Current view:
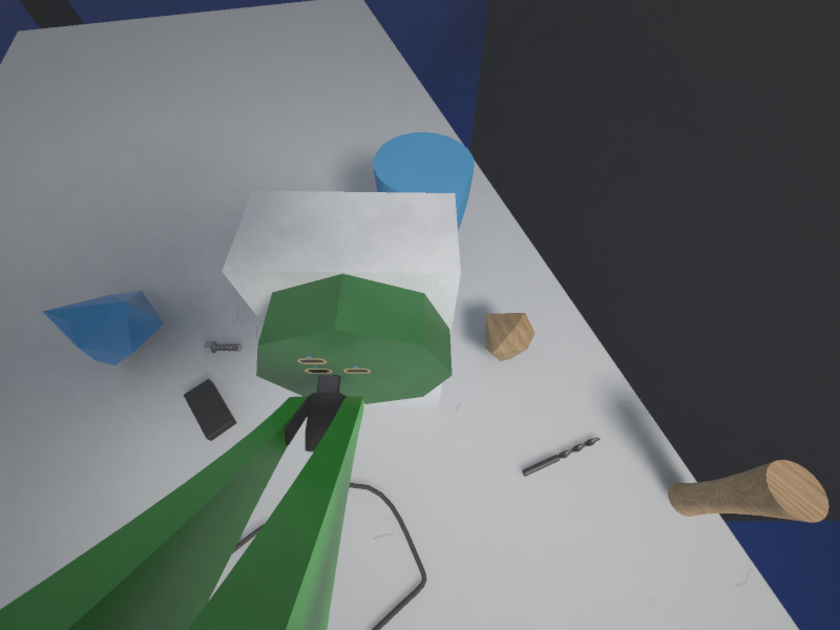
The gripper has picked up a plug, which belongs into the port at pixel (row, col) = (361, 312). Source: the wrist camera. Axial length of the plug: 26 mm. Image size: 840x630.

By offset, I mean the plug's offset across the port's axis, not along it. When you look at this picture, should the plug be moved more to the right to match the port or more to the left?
left

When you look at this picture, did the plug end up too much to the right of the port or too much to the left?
right

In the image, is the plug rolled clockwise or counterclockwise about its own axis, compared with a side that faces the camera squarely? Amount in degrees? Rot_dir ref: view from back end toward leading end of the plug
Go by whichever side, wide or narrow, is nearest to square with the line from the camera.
Counterclockwise, 15°

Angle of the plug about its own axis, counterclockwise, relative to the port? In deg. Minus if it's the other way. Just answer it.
0

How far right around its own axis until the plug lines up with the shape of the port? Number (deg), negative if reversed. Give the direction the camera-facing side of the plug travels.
0

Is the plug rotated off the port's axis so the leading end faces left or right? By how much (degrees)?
Left, 1°
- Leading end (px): [329, 375]
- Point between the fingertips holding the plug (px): [327, 401]
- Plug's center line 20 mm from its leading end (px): [323, 431]
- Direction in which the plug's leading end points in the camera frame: [-0.02, -0.89, 0.46]
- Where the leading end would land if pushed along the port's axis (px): [332, 361]
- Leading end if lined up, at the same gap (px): [309, 376]
